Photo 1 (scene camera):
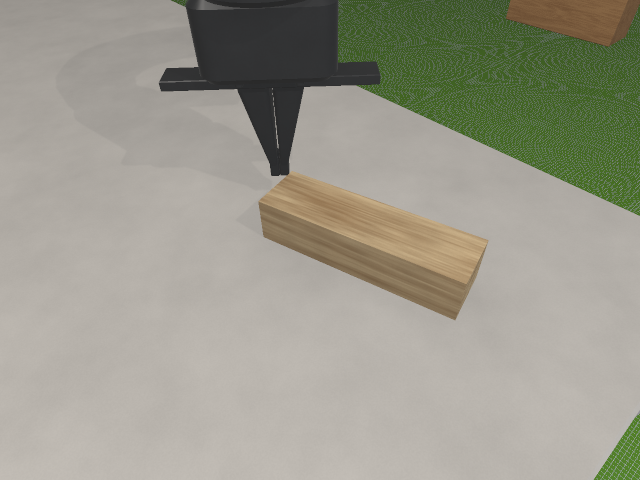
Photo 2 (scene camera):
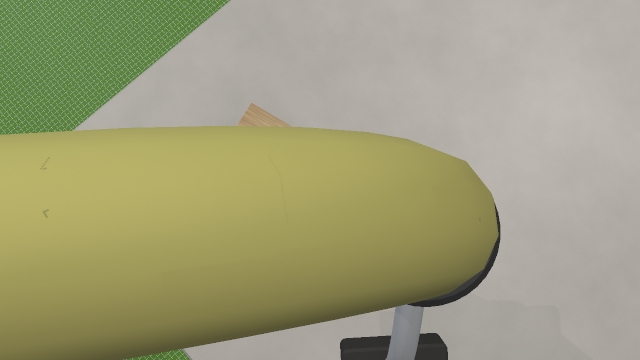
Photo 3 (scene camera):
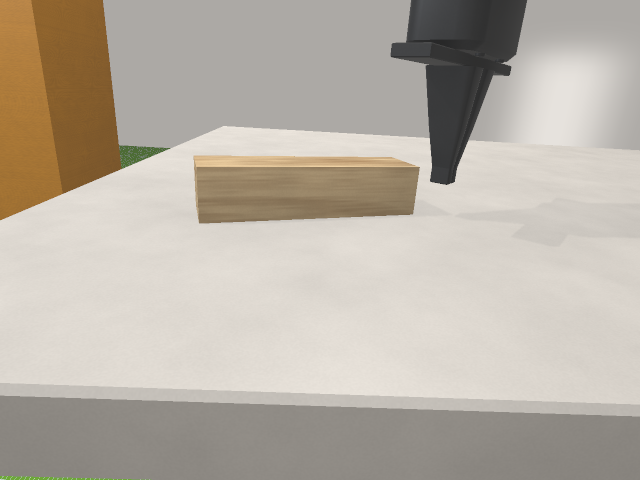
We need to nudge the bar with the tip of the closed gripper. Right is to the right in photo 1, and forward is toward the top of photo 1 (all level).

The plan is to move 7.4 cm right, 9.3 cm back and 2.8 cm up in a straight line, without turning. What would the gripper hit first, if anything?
The bar
